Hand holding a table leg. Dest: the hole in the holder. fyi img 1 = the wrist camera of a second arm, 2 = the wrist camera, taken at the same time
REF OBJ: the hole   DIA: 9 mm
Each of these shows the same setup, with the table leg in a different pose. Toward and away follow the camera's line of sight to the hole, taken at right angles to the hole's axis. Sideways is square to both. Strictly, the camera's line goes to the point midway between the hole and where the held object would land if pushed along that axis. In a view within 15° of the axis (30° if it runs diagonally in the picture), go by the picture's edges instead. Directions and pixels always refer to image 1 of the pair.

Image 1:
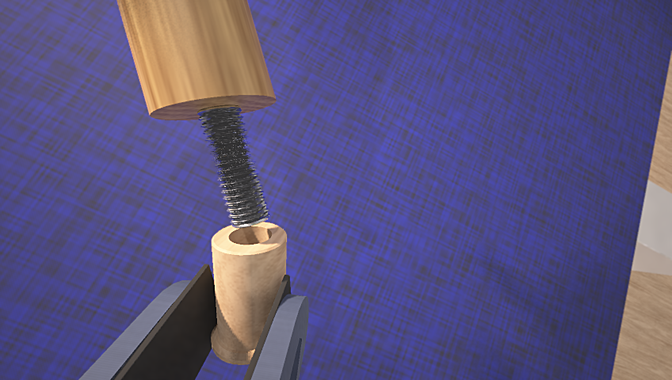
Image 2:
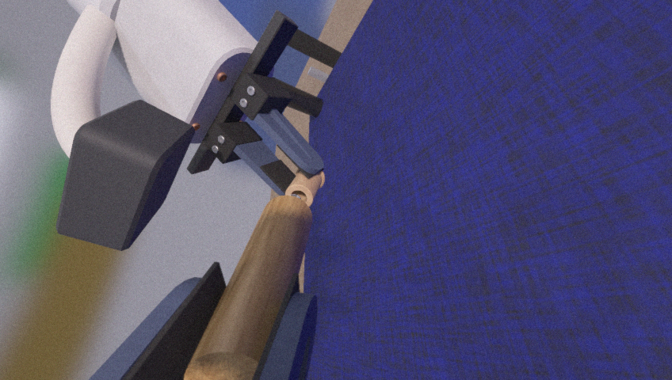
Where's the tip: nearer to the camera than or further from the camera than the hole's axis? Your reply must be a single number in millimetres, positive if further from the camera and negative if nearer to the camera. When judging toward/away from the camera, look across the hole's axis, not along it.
-1.3

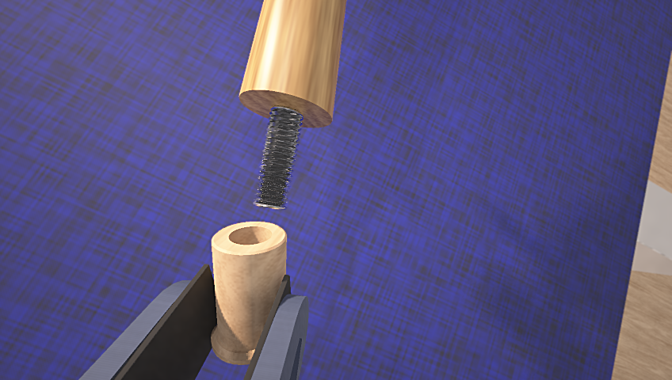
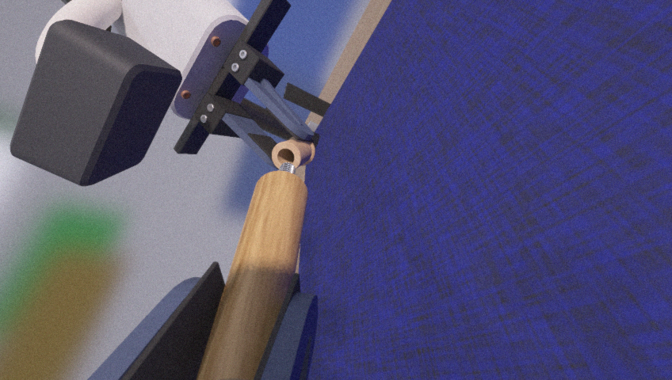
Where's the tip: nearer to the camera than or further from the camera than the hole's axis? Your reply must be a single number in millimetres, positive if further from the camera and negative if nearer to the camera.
+3.8

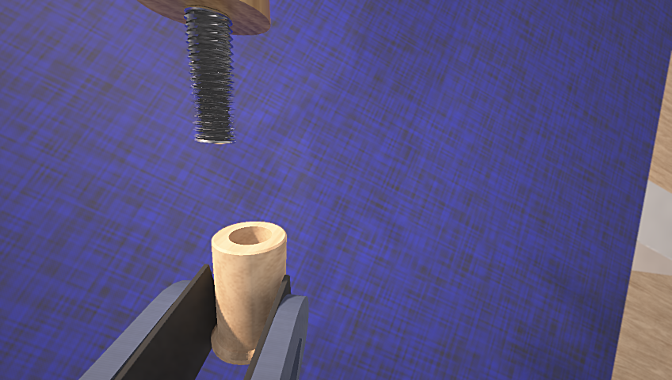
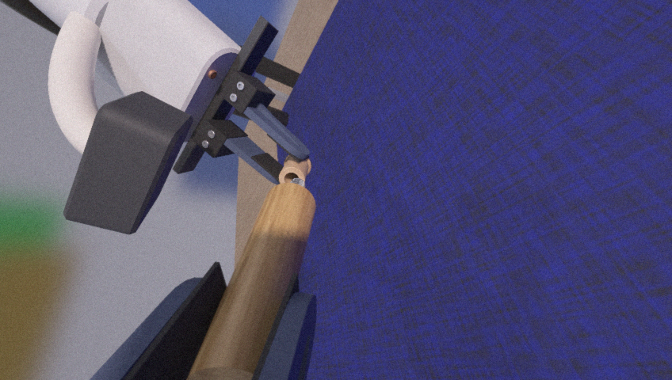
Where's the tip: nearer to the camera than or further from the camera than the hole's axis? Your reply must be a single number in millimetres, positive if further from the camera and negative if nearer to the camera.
+5.4

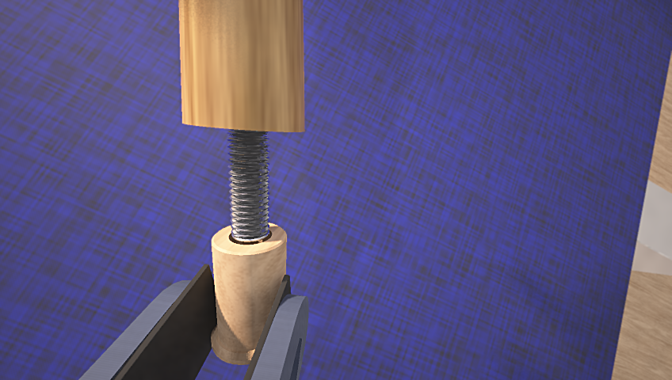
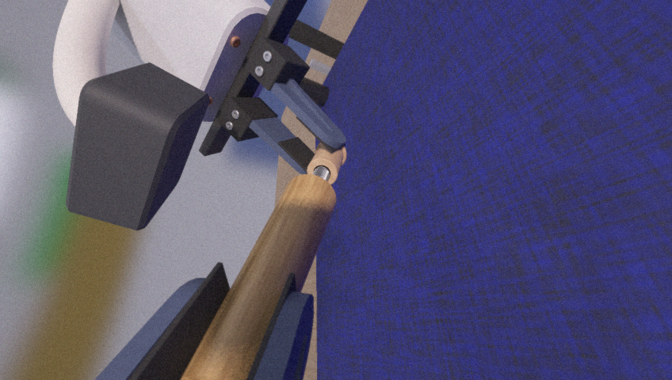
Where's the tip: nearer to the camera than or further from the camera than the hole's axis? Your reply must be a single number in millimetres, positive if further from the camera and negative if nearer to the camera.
0.0
